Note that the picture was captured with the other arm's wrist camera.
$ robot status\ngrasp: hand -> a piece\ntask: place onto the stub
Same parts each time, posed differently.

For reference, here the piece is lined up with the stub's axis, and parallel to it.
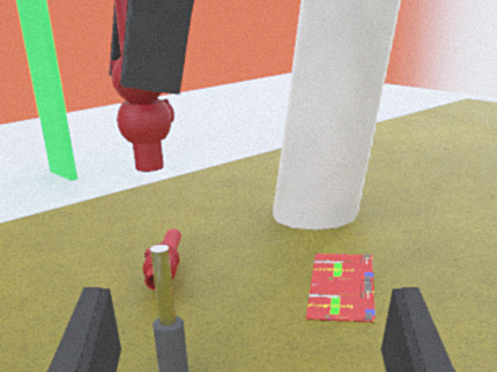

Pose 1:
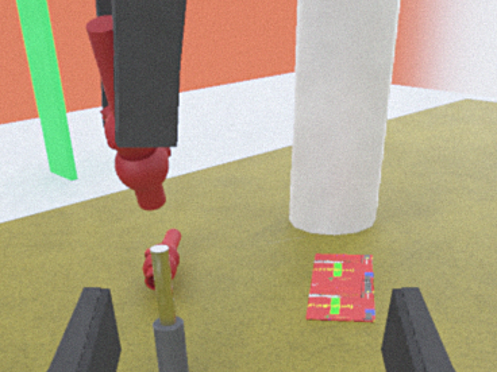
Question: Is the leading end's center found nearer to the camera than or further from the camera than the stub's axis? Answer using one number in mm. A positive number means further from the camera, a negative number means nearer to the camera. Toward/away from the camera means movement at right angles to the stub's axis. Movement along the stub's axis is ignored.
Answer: -2.5
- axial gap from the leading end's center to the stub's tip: 22.8 mm

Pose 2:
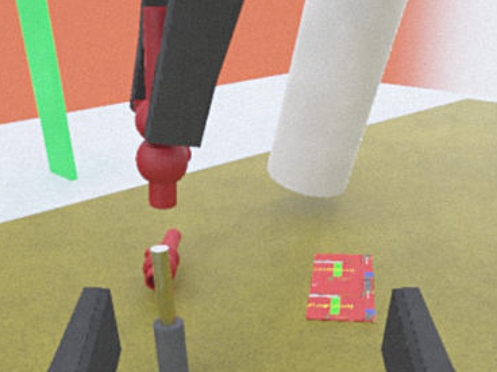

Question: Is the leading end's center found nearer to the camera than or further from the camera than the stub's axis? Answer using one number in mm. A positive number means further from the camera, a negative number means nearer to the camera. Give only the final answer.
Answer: 1.0
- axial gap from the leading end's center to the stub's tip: 20.3 mm

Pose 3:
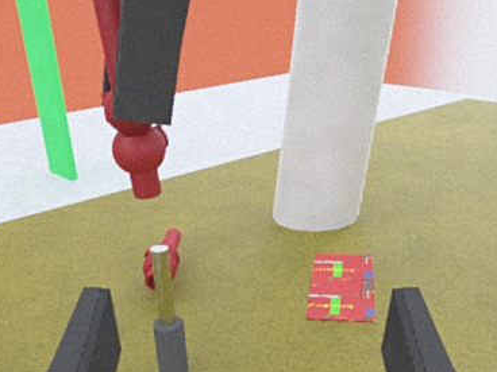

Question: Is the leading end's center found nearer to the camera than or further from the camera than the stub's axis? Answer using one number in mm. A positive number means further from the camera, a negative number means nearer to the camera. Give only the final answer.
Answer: -0.1
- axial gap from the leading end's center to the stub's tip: 25.7 mm

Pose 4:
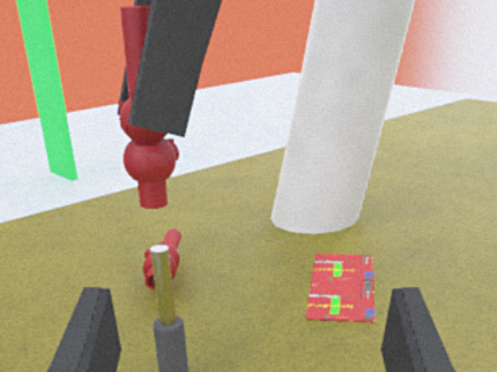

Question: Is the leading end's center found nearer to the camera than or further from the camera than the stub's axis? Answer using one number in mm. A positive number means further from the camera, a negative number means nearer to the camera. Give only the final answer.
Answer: 0.2
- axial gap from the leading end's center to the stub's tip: 20.6 mm

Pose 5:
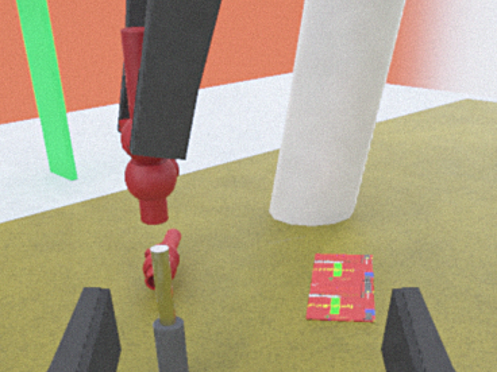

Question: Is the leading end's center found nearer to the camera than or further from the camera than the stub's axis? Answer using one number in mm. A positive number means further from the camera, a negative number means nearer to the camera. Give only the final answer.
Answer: 1.2
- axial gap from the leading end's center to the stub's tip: 13.3 mm

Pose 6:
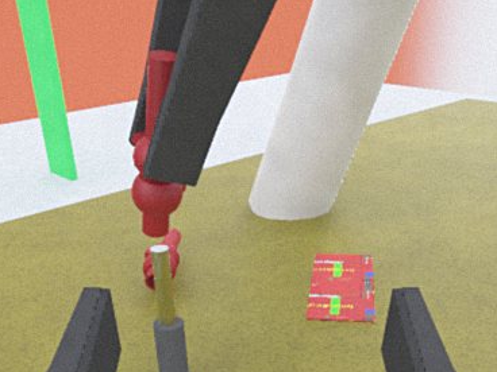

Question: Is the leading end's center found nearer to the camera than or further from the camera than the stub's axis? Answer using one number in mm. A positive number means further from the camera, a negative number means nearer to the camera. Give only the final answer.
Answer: 5.4
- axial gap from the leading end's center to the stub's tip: 6.5 mm
